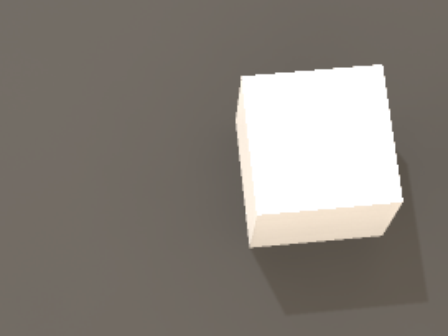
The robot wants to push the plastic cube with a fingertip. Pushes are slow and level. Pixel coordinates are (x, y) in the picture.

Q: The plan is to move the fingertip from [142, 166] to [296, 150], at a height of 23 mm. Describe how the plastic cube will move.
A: It slides along with almost no turn.

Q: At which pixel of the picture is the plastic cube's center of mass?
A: [314, 158]

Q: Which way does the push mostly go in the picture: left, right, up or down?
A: right
